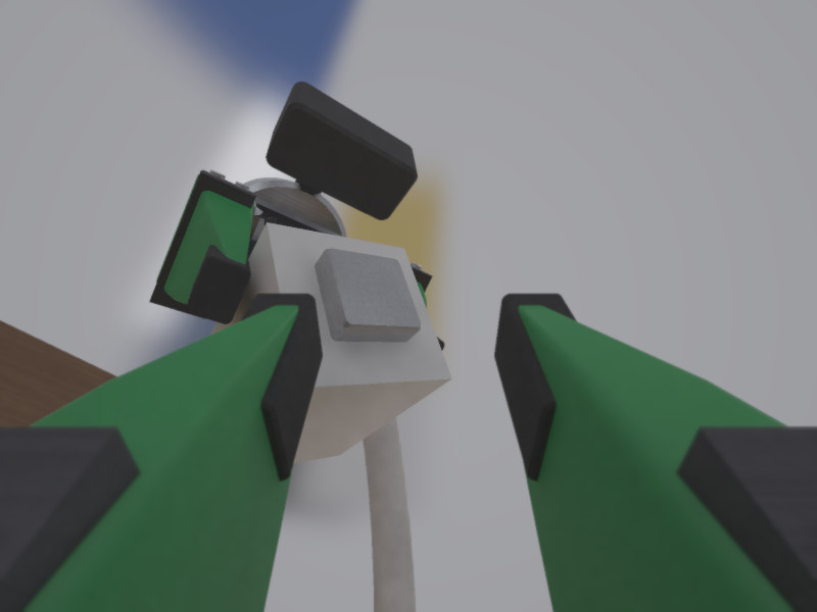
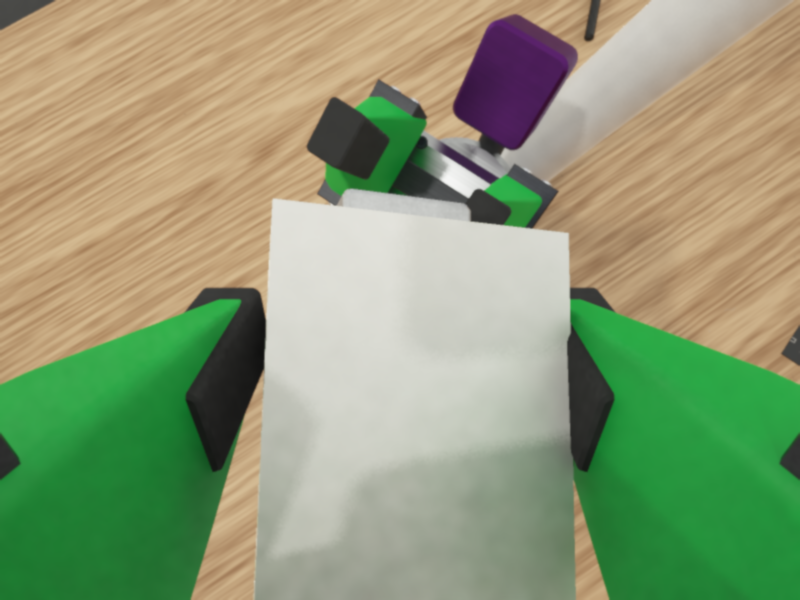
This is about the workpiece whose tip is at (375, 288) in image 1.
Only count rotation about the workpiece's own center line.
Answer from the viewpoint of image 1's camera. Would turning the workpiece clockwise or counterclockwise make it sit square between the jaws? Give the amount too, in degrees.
18 degrees clockwise

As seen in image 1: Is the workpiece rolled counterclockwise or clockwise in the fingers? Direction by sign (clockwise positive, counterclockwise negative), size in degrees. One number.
-18

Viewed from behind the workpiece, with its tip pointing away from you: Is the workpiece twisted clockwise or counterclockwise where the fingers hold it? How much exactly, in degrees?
18 degrees clockwise
